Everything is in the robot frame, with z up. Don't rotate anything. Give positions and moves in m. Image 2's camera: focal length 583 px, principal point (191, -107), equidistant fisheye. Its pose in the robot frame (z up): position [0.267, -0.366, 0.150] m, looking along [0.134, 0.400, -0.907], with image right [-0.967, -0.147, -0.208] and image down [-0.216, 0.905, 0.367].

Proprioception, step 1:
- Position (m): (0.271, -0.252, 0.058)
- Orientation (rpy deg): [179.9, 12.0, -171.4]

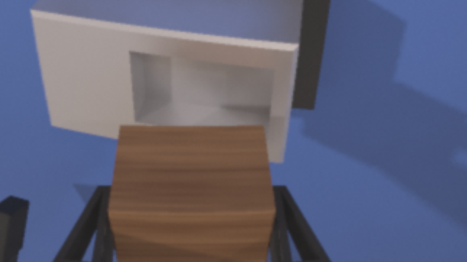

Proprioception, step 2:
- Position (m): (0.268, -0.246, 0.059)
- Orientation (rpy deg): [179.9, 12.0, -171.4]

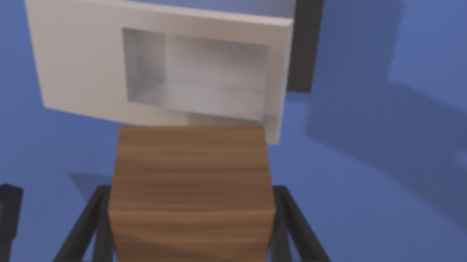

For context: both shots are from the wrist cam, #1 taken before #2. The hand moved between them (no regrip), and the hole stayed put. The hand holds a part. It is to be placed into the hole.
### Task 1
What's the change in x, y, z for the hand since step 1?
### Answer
(-0.003, 0.006, 0.001)

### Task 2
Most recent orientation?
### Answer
[179.9, 12.0, -171.4]

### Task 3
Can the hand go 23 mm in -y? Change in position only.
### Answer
(0.000, -0.023, 0.000)
